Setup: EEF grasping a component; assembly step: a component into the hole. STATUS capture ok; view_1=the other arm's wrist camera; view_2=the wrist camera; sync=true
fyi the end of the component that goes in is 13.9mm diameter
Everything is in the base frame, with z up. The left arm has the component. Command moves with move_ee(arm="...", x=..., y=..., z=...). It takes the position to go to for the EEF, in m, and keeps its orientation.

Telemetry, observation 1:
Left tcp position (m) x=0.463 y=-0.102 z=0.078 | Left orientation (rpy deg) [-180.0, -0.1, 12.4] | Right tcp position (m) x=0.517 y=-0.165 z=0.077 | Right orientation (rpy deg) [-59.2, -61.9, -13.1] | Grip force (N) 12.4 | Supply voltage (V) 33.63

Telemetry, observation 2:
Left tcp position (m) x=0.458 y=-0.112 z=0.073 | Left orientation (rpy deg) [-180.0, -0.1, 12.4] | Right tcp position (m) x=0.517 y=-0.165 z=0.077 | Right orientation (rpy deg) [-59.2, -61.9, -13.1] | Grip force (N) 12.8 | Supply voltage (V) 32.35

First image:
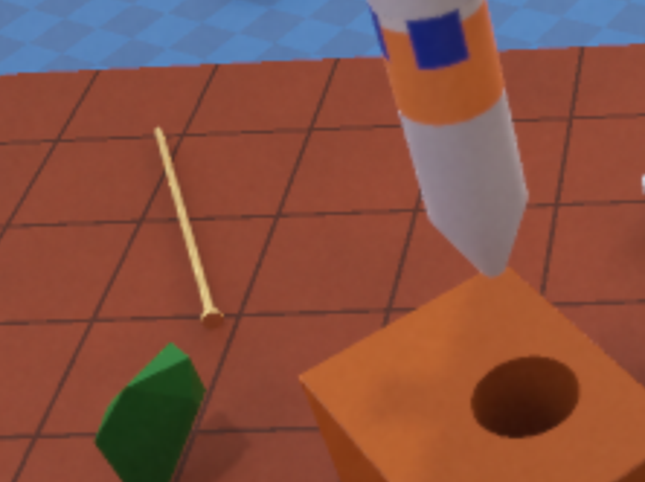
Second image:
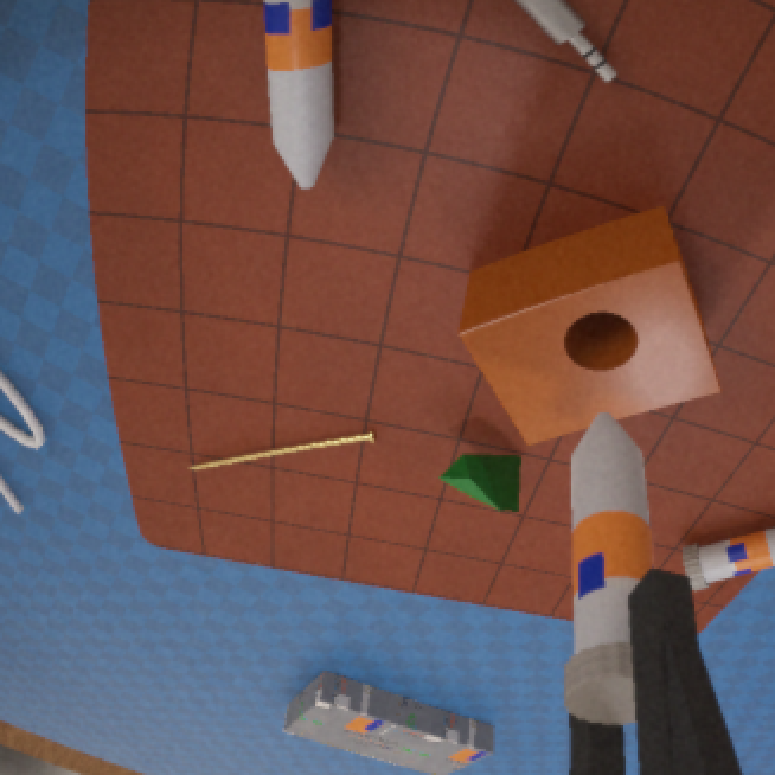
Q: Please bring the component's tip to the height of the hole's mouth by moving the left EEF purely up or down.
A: move_ee(arm="left", x=0.458, y=-0.112, z=0.046)
